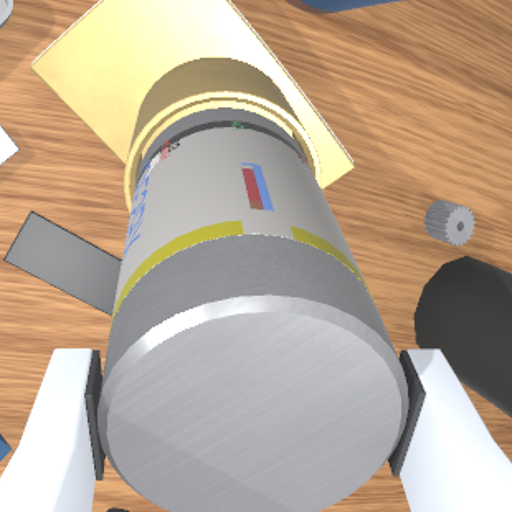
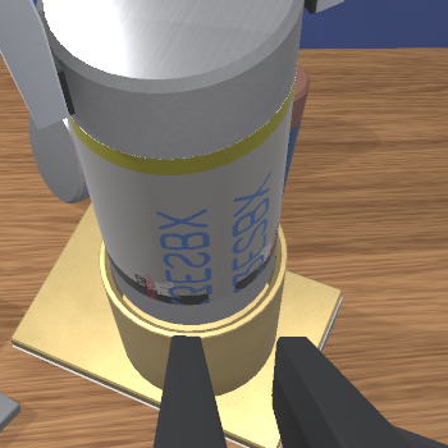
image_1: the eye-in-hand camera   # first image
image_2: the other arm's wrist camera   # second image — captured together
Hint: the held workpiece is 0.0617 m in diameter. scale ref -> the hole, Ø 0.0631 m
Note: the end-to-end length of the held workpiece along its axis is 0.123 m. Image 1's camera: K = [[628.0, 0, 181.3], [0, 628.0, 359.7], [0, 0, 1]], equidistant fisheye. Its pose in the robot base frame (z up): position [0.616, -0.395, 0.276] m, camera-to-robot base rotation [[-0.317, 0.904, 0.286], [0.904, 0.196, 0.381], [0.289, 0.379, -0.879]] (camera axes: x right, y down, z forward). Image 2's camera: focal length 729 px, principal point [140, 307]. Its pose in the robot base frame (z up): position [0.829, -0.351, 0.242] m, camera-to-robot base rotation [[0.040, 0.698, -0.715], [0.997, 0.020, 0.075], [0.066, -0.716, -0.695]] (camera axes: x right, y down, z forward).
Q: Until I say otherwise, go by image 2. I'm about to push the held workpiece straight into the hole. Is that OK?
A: Yes. It's lined up and straight, so slide it straight in.
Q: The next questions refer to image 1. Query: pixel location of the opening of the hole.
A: [223, 187]
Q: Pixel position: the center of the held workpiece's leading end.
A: [223, 189]
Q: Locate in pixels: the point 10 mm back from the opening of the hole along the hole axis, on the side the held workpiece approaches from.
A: [225, 198]
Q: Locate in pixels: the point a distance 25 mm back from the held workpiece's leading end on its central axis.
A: [227, 218]
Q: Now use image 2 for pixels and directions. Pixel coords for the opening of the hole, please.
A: [191, 252]
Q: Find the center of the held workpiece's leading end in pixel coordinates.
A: [192, 252]
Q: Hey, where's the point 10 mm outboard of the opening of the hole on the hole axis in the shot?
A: [190, 238]
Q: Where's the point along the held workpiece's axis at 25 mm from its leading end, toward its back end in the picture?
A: [189, 216]
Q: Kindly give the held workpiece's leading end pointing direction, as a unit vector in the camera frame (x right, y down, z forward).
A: [0.11, 0.43, 0.89]
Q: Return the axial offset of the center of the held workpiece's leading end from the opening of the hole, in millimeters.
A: 0
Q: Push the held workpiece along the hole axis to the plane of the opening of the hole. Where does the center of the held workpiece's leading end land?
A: [192, 253]
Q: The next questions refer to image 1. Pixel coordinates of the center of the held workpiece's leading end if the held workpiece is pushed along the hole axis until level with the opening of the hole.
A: [223, 188]
